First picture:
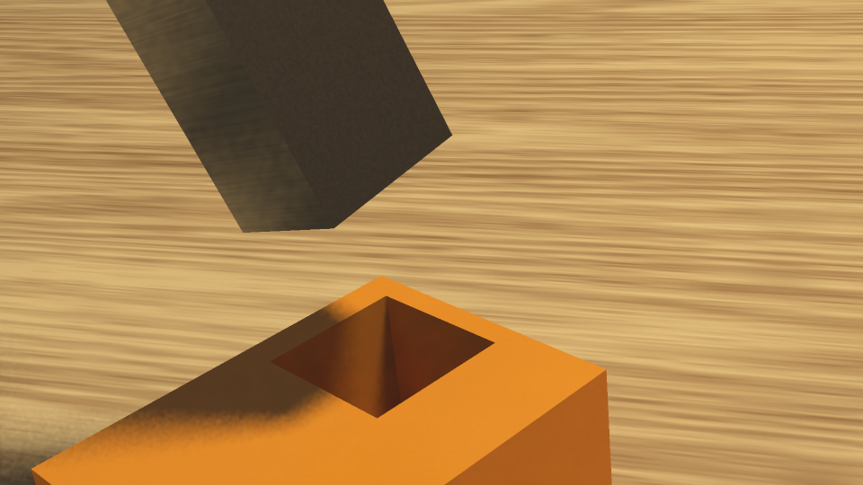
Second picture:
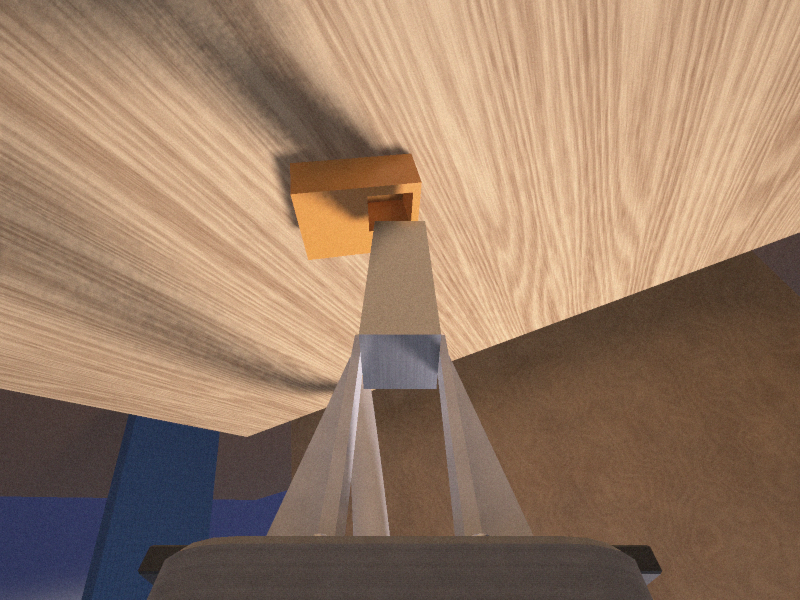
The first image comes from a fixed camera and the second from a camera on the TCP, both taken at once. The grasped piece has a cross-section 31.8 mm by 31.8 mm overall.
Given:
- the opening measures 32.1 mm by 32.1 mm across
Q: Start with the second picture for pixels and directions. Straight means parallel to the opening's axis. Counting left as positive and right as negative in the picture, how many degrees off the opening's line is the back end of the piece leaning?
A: 7°
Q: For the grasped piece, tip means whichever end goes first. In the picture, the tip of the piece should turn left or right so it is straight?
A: left
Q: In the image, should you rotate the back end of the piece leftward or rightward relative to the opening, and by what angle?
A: Rightward, 7°
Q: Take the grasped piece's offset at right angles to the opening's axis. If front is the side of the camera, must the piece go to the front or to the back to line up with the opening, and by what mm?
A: To the back, 4.0 mm.
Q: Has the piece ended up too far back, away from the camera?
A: No
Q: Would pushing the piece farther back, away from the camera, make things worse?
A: No
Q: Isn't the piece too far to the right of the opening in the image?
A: Yes
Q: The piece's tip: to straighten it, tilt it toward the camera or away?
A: Toward, by 20°.
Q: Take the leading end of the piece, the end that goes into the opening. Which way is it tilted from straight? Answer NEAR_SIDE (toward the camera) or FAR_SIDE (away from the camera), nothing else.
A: FAR_SIDE
